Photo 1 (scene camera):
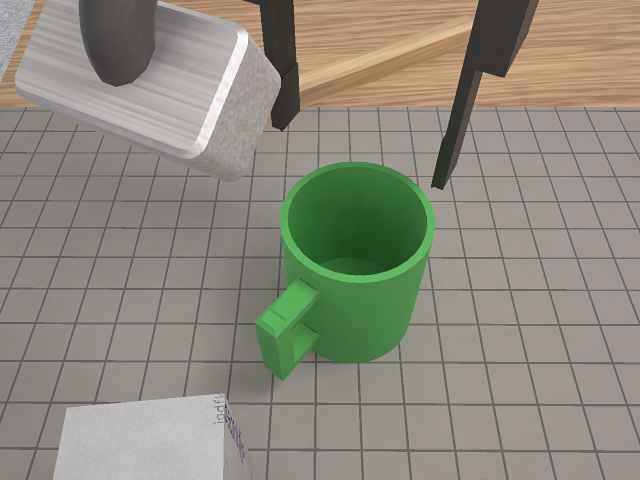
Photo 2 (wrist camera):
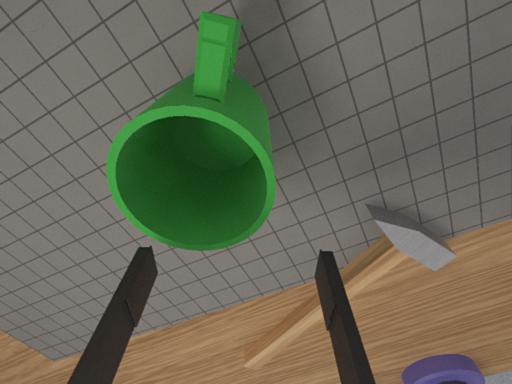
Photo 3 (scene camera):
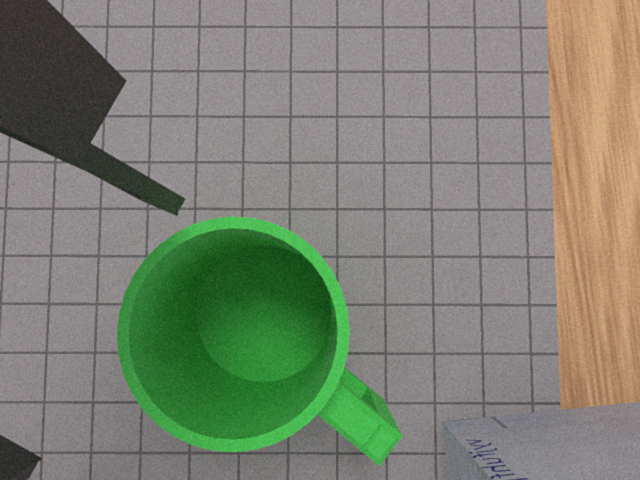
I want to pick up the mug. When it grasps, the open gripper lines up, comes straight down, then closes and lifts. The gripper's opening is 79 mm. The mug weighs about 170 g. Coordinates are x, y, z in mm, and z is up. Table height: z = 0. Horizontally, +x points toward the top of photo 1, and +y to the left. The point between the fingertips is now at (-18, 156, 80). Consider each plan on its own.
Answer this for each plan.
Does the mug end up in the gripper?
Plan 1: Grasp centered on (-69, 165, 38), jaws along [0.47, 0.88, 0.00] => Yes.
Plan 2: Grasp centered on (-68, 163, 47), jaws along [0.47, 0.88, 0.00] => Yes.
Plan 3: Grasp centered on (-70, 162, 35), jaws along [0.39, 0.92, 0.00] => Yes.
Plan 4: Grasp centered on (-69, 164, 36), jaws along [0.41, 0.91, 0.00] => Yes.
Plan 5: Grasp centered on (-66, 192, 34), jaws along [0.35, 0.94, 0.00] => Yes.
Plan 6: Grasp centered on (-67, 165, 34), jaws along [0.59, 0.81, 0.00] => Yes.
